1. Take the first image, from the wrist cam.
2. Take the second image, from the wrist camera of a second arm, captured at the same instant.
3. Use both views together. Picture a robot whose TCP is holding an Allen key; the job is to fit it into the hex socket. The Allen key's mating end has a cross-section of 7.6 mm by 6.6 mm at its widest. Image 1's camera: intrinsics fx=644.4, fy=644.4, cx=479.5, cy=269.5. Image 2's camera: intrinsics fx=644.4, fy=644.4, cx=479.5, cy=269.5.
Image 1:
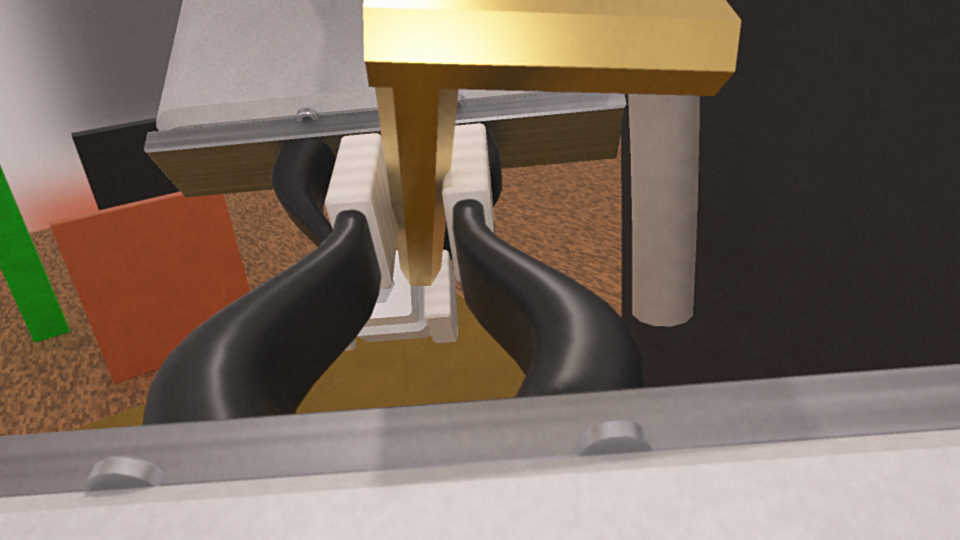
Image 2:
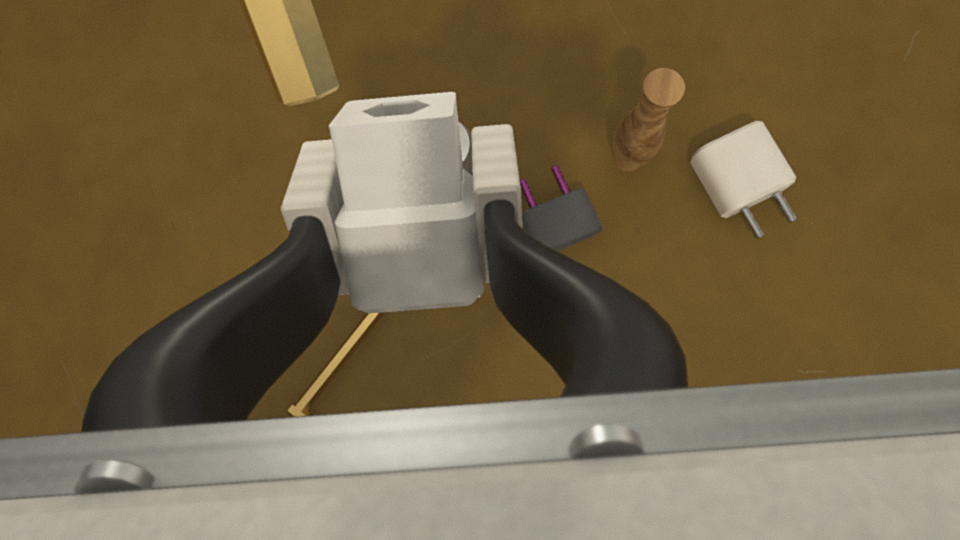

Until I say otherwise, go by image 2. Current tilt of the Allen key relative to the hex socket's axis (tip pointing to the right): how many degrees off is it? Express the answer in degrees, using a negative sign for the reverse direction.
8.5
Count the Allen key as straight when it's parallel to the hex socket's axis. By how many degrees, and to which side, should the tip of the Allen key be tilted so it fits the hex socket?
8.5° to the left
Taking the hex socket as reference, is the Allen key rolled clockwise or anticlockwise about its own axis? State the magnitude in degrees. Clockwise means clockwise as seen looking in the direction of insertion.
clockwise, 3.0 degrees
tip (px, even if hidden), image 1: (420, 269)
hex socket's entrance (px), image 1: (374, 285)
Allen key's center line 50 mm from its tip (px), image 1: (418, 154)
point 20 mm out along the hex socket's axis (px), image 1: (346, 260)
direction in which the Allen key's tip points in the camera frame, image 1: [-0.08, 0.26, 0.96]
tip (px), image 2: (309, 96)
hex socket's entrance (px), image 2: (396, 108)
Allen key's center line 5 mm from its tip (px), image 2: (293, 52)
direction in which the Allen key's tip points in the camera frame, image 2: [0.23, 0.85, 0.47]
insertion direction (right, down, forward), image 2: [0.09, 0.88, 0.46]
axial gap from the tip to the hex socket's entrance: 2.6 mm
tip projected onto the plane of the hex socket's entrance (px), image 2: (314, 118)
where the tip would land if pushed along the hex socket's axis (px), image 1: (422, 272)
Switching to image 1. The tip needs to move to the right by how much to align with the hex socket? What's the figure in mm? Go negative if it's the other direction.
-9.3
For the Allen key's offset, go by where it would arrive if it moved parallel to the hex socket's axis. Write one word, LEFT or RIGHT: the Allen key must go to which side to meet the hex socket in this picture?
LEFT
